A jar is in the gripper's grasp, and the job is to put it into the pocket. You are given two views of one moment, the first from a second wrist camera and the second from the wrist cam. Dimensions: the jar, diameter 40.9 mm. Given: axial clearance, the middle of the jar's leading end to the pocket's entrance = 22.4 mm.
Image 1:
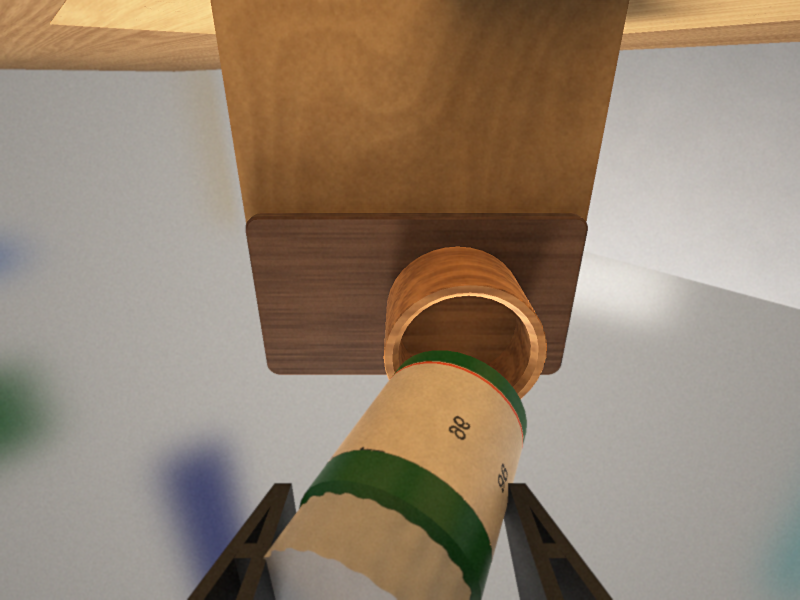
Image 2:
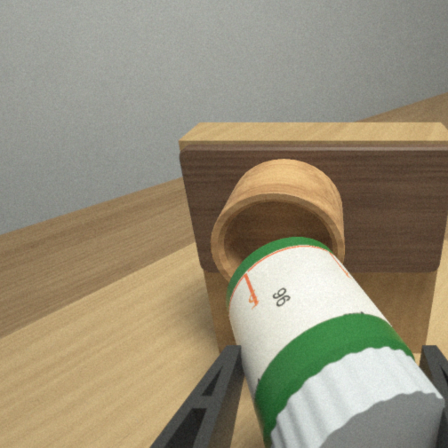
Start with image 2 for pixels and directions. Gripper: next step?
Tilt the jar's rear end 23° to the left and 7° further from the camera, pivoting on its leading end. Shift the jar 5 mm to the left and 3 mm further from the camera. Then push it straight in.
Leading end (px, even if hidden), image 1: (456, 406)
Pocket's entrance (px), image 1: (465, 358)
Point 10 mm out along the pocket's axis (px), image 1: (469, 376)
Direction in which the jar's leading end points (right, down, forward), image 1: [0.41, -0.43, 0.80]
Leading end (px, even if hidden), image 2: (284, 285)
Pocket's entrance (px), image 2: (277, 252)
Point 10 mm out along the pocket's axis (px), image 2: (274, 267)
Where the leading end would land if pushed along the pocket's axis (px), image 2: (290, 248)
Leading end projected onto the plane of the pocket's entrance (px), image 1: (449, 362)

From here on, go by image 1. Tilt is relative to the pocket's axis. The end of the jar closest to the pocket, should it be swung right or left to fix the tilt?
It should be swung left.
